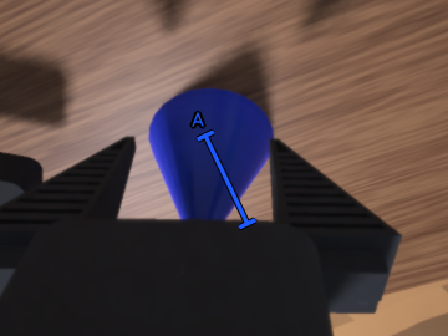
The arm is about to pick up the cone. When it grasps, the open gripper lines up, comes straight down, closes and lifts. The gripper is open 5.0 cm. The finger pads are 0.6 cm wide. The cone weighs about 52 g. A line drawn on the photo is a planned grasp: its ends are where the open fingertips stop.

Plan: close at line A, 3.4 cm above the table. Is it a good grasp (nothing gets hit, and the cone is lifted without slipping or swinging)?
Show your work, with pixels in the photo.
Open fingertips: (205, 135) and (247, 223)
Way in: clear.
The fingers overlap it by 0.7 cm from their tips.
They meet a corner or a slope.
That's too steep for friction to hold.
Answer: No.
